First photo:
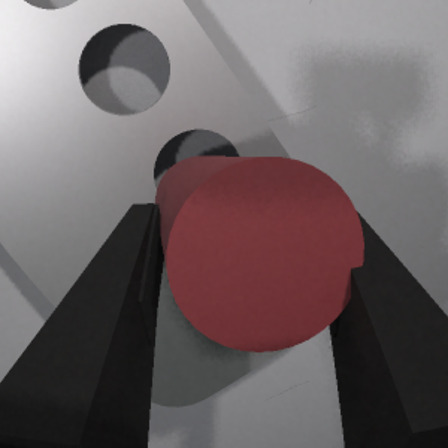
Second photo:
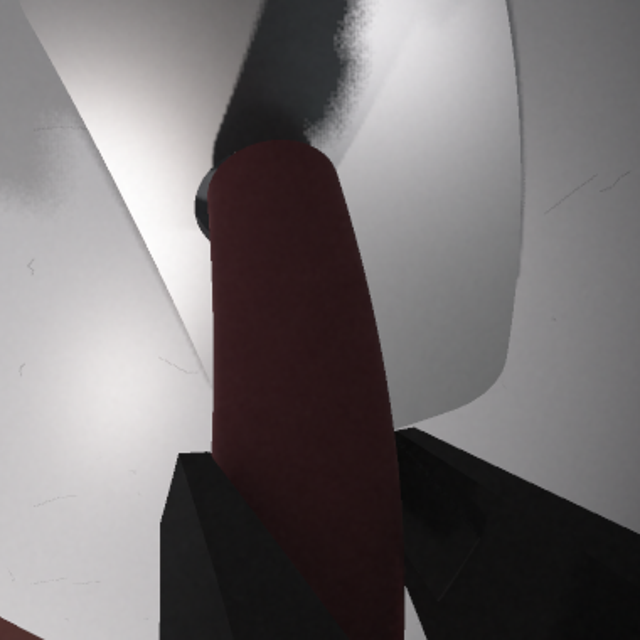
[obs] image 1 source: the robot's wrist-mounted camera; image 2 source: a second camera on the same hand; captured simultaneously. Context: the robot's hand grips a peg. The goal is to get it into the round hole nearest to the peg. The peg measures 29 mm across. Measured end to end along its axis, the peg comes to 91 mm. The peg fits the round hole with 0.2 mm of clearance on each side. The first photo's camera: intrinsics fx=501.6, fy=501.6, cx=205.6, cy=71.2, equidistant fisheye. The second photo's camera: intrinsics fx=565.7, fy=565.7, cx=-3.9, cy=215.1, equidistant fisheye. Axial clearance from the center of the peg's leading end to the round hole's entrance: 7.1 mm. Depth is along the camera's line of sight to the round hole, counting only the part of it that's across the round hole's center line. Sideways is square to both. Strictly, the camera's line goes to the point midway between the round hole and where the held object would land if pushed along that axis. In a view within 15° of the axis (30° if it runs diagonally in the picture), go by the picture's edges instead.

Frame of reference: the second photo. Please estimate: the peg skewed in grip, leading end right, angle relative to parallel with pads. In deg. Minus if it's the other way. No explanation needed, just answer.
10
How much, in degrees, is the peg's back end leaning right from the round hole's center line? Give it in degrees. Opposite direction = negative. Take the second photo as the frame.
-6
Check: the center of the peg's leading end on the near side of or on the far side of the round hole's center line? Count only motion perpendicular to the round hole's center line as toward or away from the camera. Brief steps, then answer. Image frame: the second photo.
The second photo: leading end at (273, 194), round hole at (257, 204)
The first photo: leading end at (201, 201), round hole at (198, 173)
Let g be the gap along the axis, d the offset away from the second photo's camera, and s the offset to the right in the second photo
s ≈ 4.3 mm
In the second photo it looks -1.1 mm out along the axis: 0.57 g + 0.82 d - 0.02 s = -1.1
In the first photo it looks 8.3 mm out along the axis: 0.26 g - 0.95 d + 0.15 s = 8.3
Solving: g = 7.0 mm, d = -6.1 mm
So: Near side
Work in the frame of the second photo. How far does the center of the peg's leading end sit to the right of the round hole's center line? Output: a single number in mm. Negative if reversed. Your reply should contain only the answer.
4.3
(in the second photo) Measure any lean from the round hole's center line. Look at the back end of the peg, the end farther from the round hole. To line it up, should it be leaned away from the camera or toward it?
Toward it
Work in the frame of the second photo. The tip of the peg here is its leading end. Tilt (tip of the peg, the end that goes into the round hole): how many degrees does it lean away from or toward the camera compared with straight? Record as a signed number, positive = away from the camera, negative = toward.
-10°
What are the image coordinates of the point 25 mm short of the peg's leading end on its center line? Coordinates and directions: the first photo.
(210, 209)
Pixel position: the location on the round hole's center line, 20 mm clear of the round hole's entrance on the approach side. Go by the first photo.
(206, 189)
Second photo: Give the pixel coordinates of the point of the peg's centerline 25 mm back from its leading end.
(289, 289)
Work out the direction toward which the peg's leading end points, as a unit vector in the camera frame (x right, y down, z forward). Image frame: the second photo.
[0.21, -0.72, 0.67]
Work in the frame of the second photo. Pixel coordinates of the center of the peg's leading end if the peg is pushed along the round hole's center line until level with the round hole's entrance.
(267, 176)
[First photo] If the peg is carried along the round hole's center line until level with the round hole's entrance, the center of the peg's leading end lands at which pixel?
(198, 195)
